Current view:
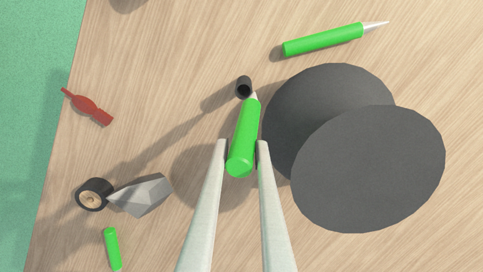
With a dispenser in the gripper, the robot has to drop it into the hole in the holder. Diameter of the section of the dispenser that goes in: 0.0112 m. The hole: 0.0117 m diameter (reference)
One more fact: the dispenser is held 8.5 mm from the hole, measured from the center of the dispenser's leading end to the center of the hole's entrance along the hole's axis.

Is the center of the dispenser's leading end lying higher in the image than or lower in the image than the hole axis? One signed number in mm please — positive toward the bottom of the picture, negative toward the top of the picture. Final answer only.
-1
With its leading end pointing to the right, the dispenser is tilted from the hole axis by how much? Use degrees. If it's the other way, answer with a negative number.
6
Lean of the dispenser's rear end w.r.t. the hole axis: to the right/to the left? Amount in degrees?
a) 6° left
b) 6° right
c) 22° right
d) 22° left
a
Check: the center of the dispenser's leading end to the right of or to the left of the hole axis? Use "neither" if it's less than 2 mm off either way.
Right
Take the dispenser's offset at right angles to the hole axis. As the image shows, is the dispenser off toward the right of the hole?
Yes
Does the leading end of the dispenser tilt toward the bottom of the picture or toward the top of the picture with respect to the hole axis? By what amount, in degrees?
11° up
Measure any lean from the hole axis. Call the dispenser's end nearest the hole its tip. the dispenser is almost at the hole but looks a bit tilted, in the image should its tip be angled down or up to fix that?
its tip should be angled down.
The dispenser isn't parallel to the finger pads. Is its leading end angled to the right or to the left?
Right
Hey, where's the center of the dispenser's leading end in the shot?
(254, 92)
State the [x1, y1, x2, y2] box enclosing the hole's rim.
[236, 84, 250, 98]
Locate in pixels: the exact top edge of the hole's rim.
(243, 84)
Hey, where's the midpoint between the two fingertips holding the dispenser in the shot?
(241, 143)
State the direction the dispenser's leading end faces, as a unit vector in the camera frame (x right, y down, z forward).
[0.13, -0.56, 0.82]
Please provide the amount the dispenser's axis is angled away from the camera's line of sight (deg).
24
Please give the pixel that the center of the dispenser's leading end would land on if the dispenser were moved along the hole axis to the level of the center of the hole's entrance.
(253, 90)
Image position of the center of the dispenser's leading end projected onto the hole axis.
(243, 93)
